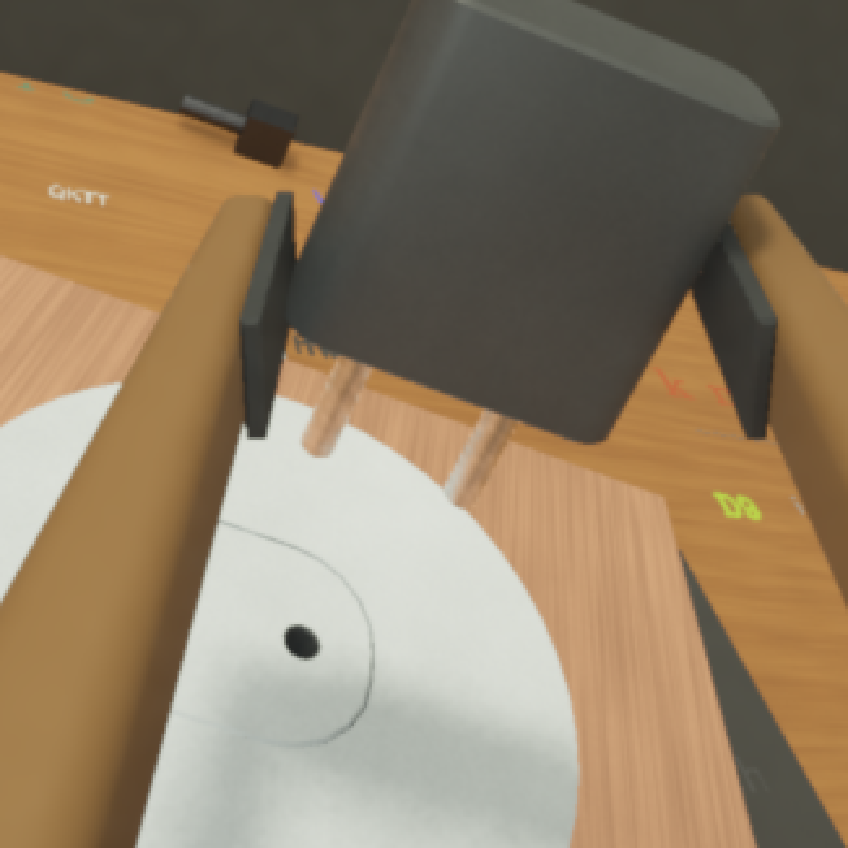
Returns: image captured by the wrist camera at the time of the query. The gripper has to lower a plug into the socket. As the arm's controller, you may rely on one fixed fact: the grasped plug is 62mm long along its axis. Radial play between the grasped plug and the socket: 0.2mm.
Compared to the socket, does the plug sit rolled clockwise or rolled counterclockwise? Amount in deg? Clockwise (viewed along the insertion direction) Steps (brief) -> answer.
Across its tip, its midline runs from [299, 442] to [473, 504]
Matched to the socket, that would run from [299, 442] to [473, 504]
So it's rolled about 0°
Answer: 0 degrees
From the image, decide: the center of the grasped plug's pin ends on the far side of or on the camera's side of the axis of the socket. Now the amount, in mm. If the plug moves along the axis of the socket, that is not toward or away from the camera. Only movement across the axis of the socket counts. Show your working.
Tip at [387, 473], socket at [237, 620]
Gap along the axis ≈ 36.6 mm
Pushed straight in, it lands at [280, 689]
Its miss has a component of 38.9 px towards the camera
Scale that way ≈ 6.22 px/mm
Offset = 38.9 / 6.22 = 6.3 mm
Answer: 6.3 mm to the camera's side
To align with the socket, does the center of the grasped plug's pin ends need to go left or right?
Left
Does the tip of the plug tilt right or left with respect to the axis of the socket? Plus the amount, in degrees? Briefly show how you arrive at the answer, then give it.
Tip at [387, 473]
50 mm back along its center line: [558, 128]
If it were straight, that would be at [558, 128]
The difference has a component of 0.2 px right
At about 9.04 px/mm, that's 0.2 / 9.04 = 0.0 mm
Its tail end leans asin(0.0 / 50) = 0° that way
Answer: 0 degrees
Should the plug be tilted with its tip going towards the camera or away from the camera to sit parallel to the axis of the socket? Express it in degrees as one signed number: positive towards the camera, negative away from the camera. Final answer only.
0
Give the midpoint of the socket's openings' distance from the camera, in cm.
18.3 cm
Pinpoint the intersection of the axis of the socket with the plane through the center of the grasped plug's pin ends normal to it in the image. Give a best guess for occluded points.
[336, 410]
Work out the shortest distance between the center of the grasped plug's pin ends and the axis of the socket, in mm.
11.1
